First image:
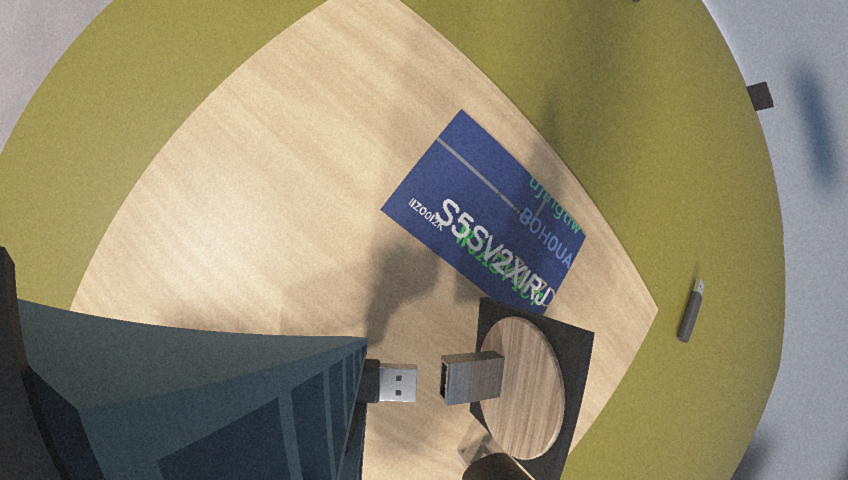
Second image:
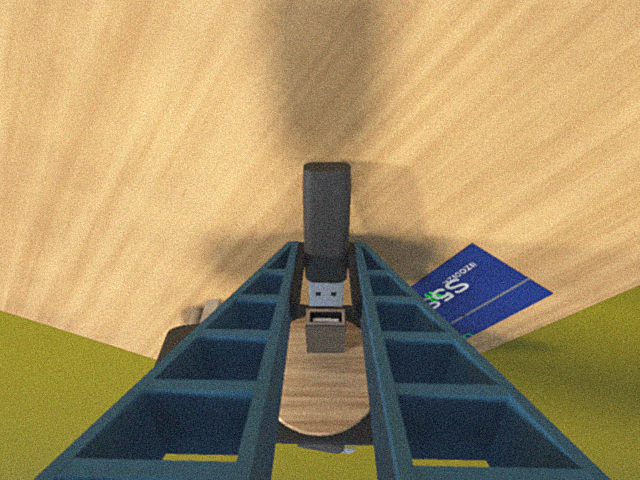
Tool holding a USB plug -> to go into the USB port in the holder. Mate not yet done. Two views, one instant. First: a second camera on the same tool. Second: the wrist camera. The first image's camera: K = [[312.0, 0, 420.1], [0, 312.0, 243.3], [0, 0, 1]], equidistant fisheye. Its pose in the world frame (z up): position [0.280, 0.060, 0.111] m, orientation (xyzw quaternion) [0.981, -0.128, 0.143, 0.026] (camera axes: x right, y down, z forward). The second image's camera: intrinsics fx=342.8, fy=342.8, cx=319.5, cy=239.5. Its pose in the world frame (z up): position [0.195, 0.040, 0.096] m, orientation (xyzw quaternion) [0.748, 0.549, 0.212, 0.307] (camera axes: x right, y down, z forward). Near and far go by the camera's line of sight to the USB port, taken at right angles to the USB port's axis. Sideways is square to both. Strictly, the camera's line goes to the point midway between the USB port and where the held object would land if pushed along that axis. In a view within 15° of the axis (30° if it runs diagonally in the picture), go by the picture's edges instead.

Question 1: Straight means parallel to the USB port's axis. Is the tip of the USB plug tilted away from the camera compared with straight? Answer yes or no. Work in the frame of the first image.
no

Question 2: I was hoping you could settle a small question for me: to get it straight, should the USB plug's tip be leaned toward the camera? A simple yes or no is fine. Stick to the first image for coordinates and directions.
No

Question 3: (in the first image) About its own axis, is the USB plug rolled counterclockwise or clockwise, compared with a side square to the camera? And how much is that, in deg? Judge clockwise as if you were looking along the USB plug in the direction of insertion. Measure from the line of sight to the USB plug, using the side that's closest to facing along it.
25.7 deg clockwise

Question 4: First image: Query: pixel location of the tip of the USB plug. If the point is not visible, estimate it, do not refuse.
[416, 383]

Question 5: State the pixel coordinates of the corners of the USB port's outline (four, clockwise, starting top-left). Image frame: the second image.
[309, 311], [341, 311], [342, 322], [309, 322]

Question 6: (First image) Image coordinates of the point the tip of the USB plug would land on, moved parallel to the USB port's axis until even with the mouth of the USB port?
[443, 380]

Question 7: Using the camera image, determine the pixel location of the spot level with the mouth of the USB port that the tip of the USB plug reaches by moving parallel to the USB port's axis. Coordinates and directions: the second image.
[325, 316]

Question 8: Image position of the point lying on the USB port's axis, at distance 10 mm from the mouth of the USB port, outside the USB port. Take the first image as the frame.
[414, 383]

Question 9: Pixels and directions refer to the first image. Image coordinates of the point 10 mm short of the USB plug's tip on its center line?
[385, 381]

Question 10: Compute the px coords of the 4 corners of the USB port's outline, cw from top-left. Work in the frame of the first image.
[442, 361], [447, 366], [444, 400], [439, 393]

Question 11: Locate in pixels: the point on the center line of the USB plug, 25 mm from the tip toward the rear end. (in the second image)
[326, 243]

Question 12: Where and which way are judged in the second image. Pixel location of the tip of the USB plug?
[325, 302]

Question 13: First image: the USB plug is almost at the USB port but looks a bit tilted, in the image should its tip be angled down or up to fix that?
its tip should be angled up.

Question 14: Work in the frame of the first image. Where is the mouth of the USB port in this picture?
[443, 380]

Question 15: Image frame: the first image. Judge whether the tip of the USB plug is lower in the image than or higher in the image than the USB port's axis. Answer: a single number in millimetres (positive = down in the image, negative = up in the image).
0.0

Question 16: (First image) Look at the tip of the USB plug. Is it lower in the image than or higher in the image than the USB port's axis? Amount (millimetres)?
0.0 mm

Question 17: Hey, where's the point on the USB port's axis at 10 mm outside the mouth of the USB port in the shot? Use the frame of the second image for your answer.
[325, 301]

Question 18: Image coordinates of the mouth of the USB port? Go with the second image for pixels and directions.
[325, 317]
